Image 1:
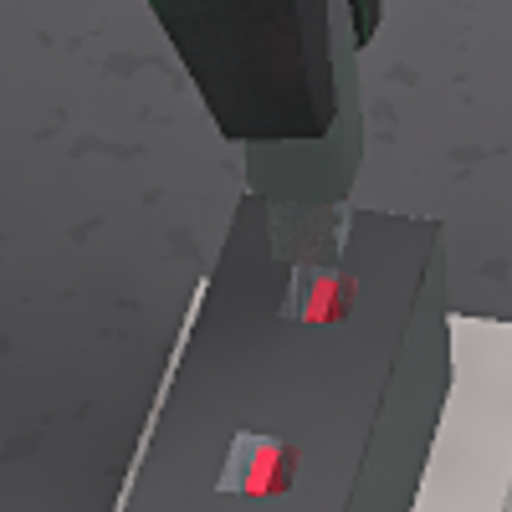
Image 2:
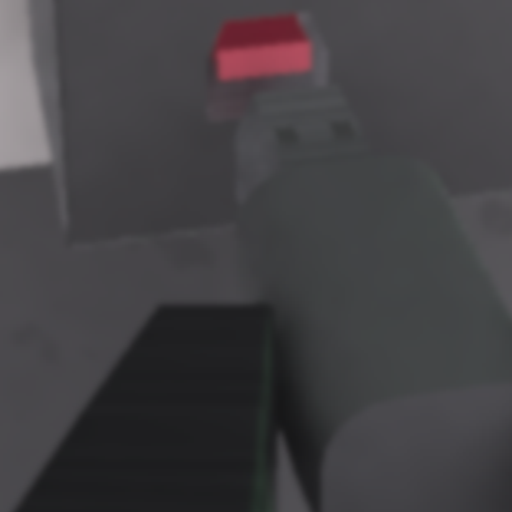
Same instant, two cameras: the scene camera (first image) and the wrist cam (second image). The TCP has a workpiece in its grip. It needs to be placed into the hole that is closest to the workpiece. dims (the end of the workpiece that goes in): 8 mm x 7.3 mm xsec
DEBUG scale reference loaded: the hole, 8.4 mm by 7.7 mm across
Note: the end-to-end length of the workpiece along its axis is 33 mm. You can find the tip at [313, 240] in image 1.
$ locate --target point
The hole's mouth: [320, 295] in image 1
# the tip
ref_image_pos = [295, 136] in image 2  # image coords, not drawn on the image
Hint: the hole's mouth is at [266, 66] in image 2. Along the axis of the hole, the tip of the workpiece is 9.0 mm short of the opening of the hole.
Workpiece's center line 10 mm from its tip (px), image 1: [307, 178]
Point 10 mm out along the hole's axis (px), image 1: [314, 234]
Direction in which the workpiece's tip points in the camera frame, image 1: [-0.01, 0.68, 0.73]
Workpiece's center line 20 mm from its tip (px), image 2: [373, 321]
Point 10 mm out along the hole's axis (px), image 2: [298, 141]
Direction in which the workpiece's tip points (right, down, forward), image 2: [-0.22, -0.42, 0.88]
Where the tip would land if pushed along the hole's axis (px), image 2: [266, 68]
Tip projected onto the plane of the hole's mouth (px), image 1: [318, 295]

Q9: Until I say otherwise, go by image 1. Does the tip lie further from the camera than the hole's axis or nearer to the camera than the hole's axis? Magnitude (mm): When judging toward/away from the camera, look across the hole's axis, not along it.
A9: 0.1 mm further

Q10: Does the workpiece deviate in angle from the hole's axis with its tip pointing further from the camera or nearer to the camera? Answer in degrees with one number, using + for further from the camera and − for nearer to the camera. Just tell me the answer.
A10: 0

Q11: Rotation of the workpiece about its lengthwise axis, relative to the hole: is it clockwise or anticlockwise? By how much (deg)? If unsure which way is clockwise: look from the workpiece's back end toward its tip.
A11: 0°

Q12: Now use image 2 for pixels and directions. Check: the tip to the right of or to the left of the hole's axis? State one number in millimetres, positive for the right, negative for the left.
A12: -0.1

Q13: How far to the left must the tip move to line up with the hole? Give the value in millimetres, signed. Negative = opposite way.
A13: -0.1
